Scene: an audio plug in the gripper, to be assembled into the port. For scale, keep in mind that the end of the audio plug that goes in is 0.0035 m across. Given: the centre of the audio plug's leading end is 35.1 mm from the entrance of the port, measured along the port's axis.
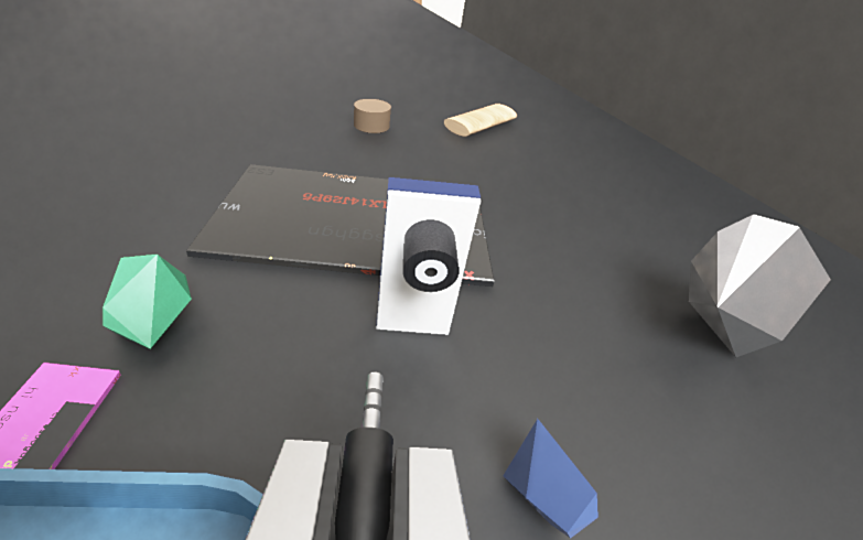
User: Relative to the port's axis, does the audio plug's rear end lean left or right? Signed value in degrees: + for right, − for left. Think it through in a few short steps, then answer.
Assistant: Leading end at (375, 375)
20 mm back along its center line: (366, 472)
If it were straight, that would be at (366, 472)
The difference has a component of 0.0 px right
At about 5.46 px/mm, that's 0.0 / 5.46 = 0.0 mm
Its rear end leans asin(0.0 / 20) = 0° that way
Final answer: 0

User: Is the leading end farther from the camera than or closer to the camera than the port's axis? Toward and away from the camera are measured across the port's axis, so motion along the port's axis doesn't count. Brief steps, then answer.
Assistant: Leading end at (375, 375), port at (431, 272)
Gap along the axis ≈ 35.1 mm
Pushed straight in, it lands at (384, 268)
Its miss has a component of 3.2 px closer to the camera
Scale that way ≈ 2.53 px/mm
Offset = 3.2 / 2.53 = 1.3 mm
Final answer: closer

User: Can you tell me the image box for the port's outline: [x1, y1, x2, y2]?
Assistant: [424, 267, 437, 277]

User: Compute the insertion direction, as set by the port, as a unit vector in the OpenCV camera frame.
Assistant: [0.01, -0.57, 0.82]

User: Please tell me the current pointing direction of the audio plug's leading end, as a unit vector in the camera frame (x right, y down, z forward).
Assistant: [0.01, -0.57, 0.82]

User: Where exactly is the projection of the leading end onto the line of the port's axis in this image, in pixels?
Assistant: (436, 379)

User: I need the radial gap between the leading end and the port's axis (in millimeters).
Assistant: 13.7
